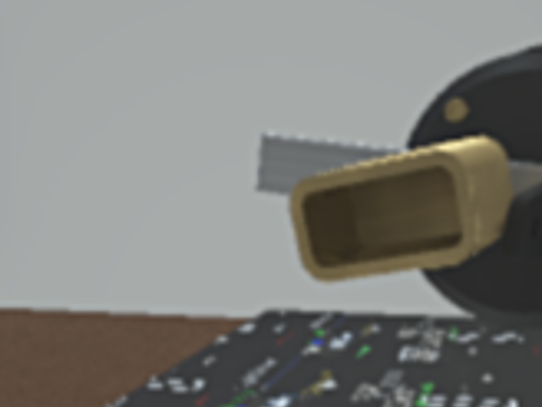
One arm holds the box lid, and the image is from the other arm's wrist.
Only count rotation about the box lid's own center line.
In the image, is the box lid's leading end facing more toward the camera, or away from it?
toward

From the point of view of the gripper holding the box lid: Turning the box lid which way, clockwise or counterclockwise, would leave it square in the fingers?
counterclockwise

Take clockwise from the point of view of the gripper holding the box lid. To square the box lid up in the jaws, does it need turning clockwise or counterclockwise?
counterclockwise

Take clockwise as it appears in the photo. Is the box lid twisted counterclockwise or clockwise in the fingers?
counterclockwise
